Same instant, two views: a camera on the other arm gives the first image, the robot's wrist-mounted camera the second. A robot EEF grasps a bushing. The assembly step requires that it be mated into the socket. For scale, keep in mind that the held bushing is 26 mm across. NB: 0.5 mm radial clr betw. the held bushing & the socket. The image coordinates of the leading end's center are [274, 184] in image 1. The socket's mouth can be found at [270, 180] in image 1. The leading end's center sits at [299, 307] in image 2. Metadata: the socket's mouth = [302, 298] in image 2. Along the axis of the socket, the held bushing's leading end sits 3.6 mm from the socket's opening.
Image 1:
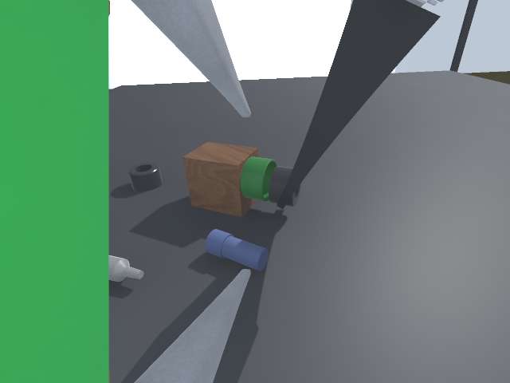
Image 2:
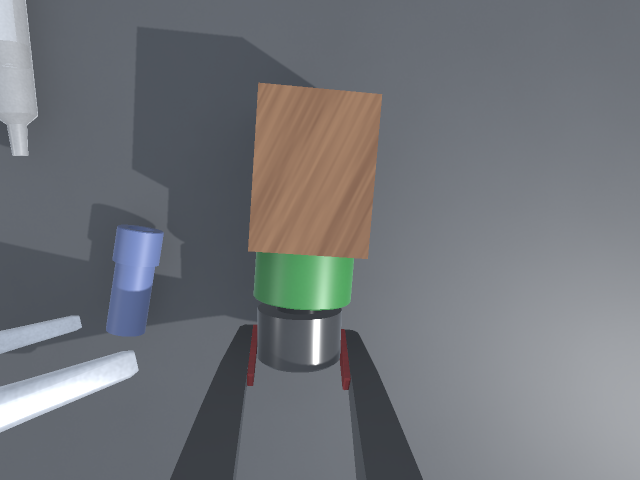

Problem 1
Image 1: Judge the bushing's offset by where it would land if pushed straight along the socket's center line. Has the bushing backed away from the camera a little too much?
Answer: Yes
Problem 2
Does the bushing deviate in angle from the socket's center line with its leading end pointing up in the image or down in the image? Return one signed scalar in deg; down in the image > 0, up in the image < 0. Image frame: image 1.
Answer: 0
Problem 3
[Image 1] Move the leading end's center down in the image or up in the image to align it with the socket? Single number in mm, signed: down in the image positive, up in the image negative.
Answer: -2.1
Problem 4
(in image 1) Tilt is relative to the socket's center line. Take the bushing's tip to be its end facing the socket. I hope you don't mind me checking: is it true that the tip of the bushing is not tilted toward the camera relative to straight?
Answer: No
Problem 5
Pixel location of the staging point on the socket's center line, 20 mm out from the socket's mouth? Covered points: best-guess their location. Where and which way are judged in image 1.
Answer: [298, 185]
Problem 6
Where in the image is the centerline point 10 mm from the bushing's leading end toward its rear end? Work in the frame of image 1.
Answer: [288, 186]
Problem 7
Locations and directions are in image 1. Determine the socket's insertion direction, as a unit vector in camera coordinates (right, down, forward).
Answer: [-0.90, -0.17, 0.39]
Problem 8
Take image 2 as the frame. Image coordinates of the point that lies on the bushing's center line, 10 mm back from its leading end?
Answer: [299, 338]
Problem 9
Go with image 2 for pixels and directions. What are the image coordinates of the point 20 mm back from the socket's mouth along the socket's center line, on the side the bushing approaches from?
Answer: [297, 361]
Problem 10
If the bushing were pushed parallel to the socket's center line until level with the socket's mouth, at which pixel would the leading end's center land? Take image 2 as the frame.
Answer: [300, 296]
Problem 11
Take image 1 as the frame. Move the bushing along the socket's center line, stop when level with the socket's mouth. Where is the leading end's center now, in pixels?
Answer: [270, 183]
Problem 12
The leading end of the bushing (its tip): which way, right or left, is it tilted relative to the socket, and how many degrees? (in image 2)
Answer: Left, 3°
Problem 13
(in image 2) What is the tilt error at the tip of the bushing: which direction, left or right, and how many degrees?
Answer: Left, 3°
